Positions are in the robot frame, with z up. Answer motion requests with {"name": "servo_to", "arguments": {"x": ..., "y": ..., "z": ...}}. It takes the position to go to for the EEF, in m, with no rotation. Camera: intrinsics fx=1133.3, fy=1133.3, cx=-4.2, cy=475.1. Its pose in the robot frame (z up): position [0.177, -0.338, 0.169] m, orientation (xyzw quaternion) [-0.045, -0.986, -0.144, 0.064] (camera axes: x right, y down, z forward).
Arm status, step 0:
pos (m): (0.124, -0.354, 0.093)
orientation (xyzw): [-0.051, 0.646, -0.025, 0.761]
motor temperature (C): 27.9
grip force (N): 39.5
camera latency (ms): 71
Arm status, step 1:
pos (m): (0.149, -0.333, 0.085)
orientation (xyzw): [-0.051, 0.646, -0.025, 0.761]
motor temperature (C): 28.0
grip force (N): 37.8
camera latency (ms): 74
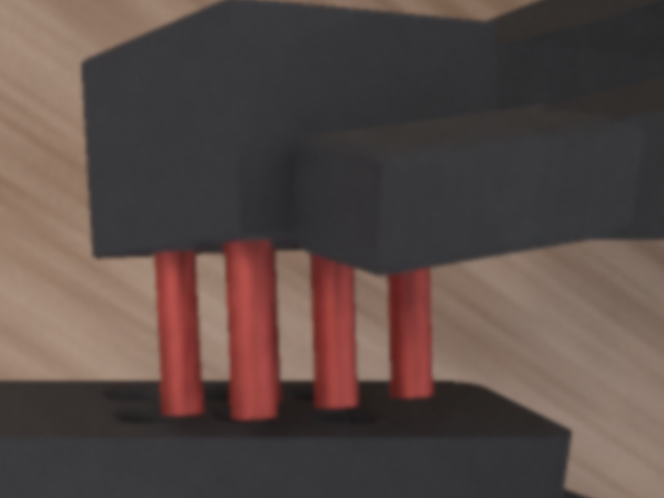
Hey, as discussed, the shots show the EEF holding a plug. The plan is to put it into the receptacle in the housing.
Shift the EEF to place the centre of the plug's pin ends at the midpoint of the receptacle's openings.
{"name": "servo_to", "arguments": {"x": 0.152, "y": -0.332, "z": 0.078}}
